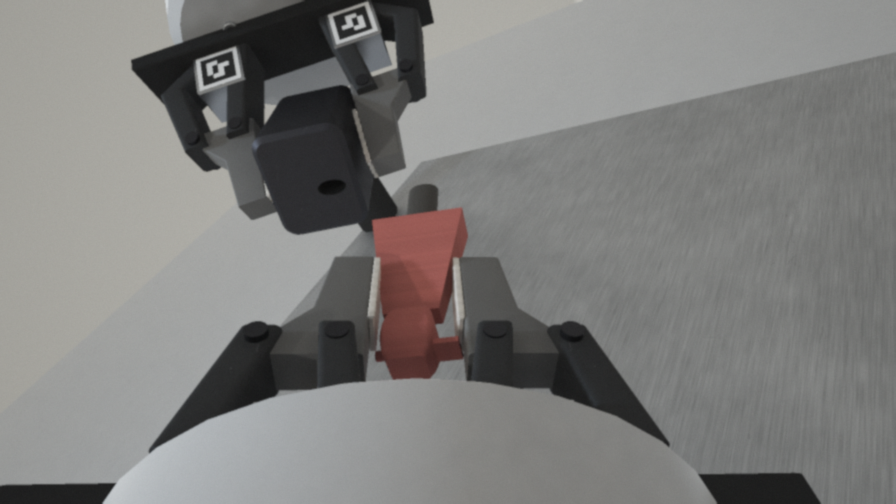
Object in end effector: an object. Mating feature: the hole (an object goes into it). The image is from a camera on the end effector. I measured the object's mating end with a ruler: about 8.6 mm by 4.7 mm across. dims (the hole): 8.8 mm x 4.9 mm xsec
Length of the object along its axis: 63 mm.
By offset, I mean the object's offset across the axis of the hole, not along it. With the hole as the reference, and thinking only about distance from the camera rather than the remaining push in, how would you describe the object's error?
Closer to the camera than the target
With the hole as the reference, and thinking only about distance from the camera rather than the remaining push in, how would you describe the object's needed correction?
Further from the camera
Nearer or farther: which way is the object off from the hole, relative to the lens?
Nearer
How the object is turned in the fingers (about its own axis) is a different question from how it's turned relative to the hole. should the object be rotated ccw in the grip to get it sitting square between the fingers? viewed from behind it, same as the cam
no
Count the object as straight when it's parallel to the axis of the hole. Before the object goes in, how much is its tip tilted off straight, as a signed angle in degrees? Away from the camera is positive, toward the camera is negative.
-8°
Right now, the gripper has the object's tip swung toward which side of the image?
Right
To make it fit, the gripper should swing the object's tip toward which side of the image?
Left
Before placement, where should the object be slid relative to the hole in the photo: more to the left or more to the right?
It should be slid more to the left.
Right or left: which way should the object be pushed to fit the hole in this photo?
It should be pushed to the left.
